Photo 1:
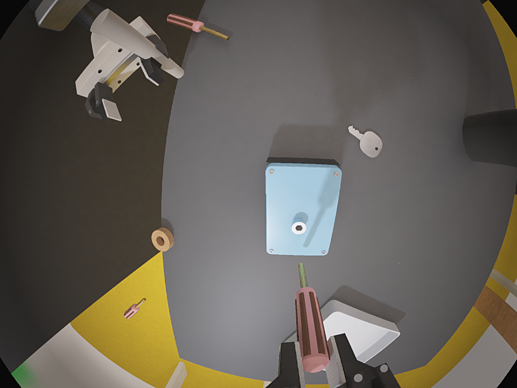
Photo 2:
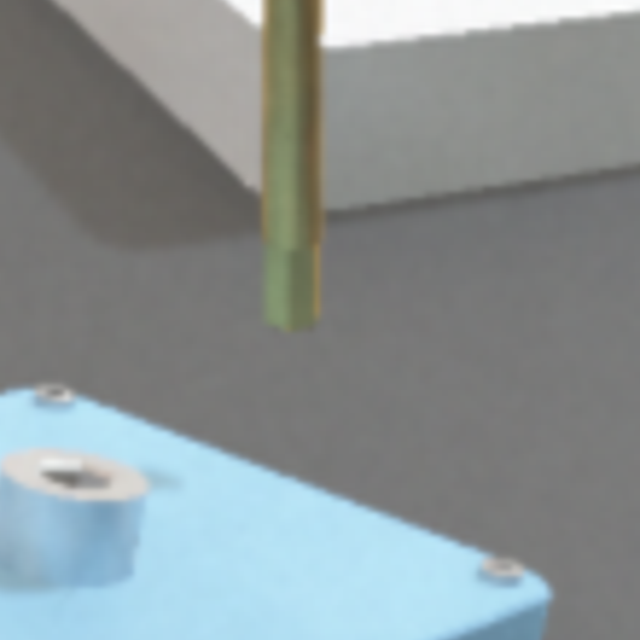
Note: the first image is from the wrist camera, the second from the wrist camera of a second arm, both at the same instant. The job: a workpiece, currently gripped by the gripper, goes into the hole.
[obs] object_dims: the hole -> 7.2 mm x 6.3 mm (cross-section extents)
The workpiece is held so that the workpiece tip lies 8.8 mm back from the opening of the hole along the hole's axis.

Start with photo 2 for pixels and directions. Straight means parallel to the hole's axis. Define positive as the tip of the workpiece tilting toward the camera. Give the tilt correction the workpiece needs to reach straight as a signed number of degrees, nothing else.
14
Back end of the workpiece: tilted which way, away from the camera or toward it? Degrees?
Toward the camera, 14°
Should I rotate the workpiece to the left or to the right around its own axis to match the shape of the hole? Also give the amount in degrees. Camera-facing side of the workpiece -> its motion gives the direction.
Hard to tell from this view: somewhere between 7° left and 35° right. I'd look again from closer, or from another side.
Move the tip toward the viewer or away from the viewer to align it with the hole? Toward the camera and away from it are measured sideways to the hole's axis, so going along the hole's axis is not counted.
Toward
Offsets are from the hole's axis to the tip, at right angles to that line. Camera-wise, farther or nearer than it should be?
Farther
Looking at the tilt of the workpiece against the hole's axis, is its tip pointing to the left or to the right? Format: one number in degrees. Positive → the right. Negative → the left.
10
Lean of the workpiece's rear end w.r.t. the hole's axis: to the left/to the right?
Left
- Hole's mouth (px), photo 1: (298, 228)
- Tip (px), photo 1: (300, 265)
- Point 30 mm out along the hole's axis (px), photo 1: (300, 247)
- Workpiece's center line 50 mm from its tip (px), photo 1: (305, 292)
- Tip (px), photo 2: (292, 319)
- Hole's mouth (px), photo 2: (75, 474)
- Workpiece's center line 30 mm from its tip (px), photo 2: (293, 63)
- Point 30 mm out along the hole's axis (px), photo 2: (127, 171)
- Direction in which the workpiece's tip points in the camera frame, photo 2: [-0.04, 0.90, 0.44]
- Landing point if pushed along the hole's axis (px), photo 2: (277, 397)
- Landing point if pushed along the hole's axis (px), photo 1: (300, 259)
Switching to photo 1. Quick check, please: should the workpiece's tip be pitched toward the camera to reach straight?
Yes
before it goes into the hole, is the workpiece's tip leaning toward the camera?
no
